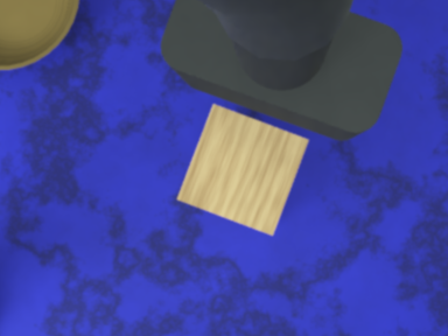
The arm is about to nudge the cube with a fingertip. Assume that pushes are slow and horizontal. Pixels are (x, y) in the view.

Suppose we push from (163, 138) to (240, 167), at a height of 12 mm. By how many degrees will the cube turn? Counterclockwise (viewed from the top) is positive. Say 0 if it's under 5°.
0

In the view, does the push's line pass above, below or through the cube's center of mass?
Through it

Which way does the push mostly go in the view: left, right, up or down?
right
